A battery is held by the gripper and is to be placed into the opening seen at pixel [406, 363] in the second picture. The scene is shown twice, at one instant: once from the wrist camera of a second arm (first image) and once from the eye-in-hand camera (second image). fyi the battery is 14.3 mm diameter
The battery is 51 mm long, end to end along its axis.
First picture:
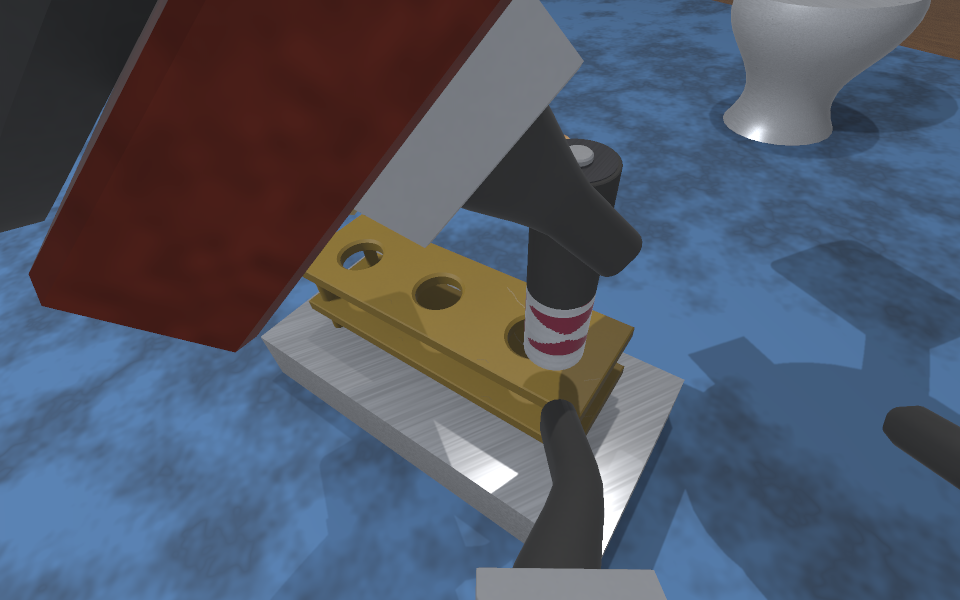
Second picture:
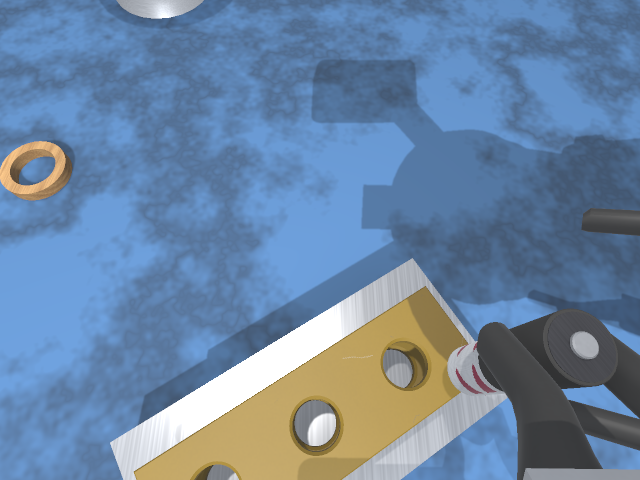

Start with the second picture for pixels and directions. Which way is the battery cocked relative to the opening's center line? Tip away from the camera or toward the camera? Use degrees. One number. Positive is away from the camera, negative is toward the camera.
-3
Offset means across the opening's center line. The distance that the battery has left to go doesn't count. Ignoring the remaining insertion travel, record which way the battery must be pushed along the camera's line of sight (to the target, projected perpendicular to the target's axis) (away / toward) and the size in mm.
Toward, 14 mm
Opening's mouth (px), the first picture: [534, 335]
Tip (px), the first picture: [553, 346]
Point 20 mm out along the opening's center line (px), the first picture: [535, 285]
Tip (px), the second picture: [470, 370]
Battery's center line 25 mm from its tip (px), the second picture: [512, 361]
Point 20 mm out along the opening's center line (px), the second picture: [421, 356]
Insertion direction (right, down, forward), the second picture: [-0.03, 0.40, 0.91]
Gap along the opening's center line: 15 mm
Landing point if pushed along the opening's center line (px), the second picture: [453, 374]
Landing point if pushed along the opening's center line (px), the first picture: [550, 381]
